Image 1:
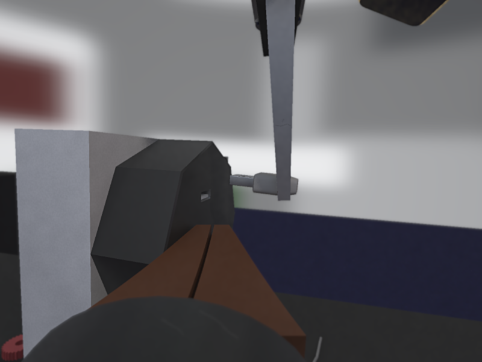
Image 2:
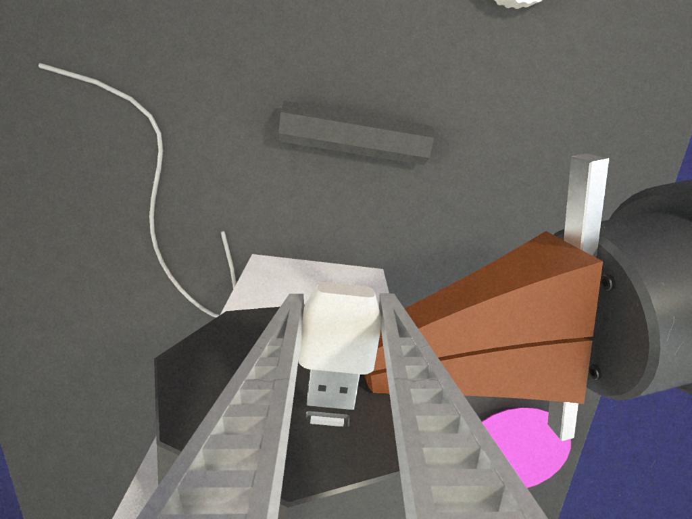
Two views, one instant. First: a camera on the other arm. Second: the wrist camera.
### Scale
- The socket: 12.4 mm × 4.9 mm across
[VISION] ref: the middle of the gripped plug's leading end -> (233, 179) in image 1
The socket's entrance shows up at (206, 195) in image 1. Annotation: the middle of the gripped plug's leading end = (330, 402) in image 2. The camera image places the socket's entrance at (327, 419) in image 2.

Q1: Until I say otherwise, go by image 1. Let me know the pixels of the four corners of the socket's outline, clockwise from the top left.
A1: (201, 192), (210, 189), (210, 198), (201, 202)
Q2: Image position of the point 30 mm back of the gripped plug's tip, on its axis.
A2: (294, 186)
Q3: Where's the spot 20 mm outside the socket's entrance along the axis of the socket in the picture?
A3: (243, 198)
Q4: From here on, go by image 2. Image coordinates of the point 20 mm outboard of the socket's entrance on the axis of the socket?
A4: (336, 360)
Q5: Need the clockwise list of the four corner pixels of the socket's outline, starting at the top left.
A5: (306, 410), (349, 414), (349, 427), (305, 423)
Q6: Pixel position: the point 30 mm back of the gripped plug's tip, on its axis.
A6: (345, 295)
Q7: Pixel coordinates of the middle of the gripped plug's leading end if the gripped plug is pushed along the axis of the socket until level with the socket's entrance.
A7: (324, 443)
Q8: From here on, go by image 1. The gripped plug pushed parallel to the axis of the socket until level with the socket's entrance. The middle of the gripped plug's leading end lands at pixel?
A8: (207, 177)
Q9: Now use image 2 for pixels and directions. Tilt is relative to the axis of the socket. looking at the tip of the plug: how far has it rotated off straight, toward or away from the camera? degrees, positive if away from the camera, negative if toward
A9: -2°
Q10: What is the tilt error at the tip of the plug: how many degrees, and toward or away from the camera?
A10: 2° toward the camera
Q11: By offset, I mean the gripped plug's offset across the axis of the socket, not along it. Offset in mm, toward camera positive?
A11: 9.3 mm
